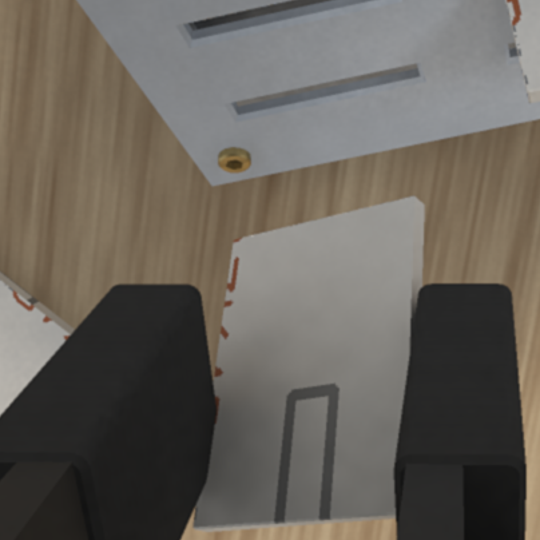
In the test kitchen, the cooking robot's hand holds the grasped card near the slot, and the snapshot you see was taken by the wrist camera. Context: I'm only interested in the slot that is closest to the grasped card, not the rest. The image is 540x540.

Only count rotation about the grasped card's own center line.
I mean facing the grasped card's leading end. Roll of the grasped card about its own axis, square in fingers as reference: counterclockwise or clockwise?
clockwise

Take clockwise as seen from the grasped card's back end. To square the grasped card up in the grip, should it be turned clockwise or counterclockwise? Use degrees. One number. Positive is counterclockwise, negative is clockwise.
-25
